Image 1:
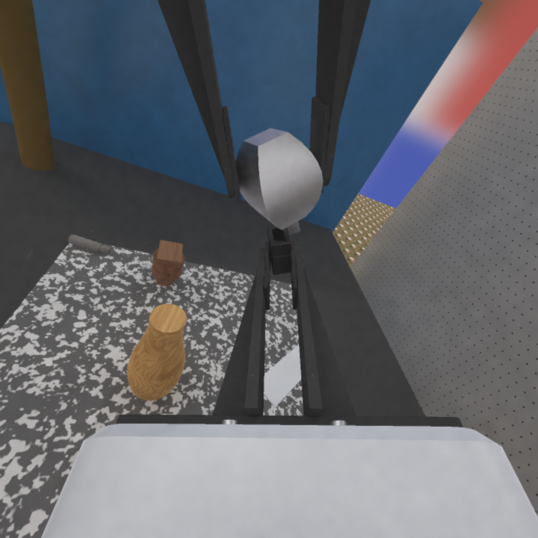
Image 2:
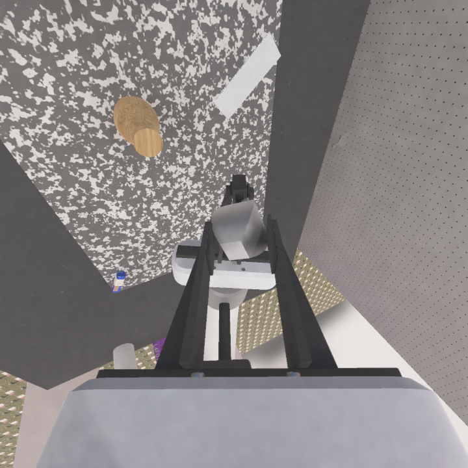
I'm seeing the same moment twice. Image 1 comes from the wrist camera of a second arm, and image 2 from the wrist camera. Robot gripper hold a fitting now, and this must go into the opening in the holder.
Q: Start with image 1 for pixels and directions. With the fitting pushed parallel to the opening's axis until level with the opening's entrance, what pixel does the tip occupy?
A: (289,234)
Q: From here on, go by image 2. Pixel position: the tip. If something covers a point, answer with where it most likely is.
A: (247,205)
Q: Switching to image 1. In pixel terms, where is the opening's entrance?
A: (278,233)
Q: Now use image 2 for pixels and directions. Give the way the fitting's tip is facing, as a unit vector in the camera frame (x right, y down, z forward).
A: [0.21, -0.68, 0.71]
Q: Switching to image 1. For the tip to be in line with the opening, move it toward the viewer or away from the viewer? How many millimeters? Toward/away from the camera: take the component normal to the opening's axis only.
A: 1.2 mm away
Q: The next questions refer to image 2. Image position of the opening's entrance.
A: (239,200)
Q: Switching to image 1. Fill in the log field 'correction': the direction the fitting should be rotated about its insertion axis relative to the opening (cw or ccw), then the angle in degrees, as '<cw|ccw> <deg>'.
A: cw 20
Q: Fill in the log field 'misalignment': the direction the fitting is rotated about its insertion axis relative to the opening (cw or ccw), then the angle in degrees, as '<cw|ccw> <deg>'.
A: ccw 20
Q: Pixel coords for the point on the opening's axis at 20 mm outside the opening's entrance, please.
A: (277,203)
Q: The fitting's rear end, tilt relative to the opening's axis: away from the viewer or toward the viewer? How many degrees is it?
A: 1 degree toward
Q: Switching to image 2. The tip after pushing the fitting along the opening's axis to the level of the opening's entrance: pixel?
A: (247,202)
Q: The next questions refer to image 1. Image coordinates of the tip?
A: (289,228)
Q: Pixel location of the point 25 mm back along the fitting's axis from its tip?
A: (278,189)
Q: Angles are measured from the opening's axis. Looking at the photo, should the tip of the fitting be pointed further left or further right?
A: It should be pointed further left.
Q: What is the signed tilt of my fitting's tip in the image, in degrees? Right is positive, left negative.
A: 12°
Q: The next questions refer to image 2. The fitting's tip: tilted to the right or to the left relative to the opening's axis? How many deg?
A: 12 degrees right
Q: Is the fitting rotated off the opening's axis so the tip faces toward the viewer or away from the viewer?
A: Away
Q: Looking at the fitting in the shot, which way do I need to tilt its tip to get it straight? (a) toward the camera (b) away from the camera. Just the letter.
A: a
